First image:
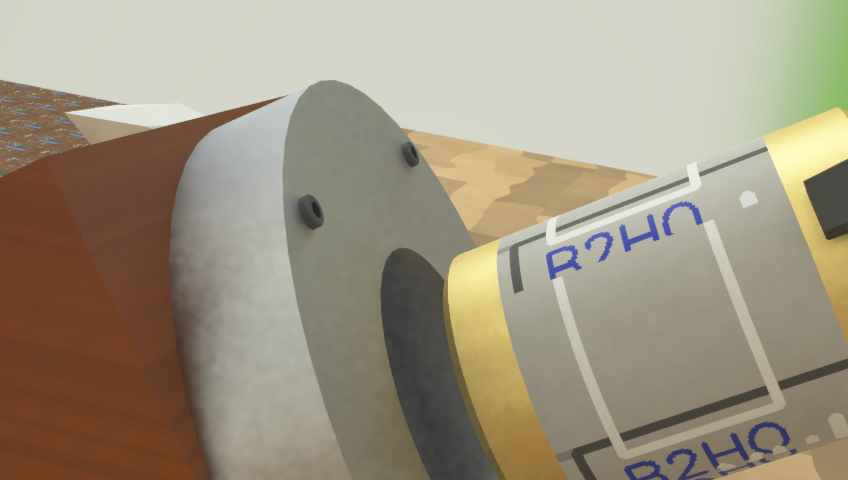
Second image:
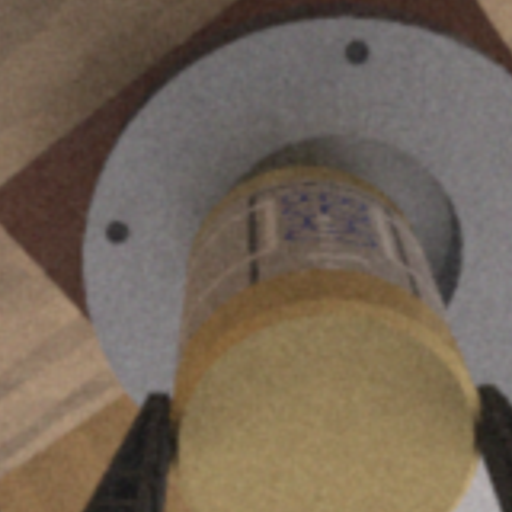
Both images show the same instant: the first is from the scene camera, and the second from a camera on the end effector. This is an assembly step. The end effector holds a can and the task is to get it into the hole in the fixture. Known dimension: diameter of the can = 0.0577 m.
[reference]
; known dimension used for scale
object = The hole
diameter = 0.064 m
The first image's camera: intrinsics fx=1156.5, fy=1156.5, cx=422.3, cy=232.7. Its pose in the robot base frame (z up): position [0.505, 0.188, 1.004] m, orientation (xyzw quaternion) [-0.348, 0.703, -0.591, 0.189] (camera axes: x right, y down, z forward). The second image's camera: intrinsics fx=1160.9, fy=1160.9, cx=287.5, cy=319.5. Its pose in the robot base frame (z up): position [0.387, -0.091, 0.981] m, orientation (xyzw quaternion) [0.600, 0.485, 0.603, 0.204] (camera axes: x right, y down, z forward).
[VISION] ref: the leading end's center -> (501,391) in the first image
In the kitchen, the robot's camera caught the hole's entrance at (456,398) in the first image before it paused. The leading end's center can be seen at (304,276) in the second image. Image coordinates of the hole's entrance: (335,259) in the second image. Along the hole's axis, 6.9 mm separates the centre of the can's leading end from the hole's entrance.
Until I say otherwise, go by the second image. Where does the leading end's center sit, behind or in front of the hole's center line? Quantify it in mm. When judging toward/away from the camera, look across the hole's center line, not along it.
behind, 0.4 mm
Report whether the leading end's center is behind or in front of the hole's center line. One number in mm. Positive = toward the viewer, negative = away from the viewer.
-0.4
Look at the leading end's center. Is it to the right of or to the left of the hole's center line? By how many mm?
left, 8.3 mm
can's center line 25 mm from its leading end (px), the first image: (617,350)
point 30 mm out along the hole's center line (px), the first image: (598,348)
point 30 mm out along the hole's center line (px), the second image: (345,308)
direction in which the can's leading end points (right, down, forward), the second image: [-0.04, -0.42, 0.91]
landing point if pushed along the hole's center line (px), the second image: (303,266)
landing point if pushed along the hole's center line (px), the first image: (470,401)
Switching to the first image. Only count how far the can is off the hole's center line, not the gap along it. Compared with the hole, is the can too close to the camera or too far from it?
Too far
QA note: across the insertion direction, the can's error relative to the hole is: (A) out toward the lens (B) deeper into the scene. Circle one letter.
B
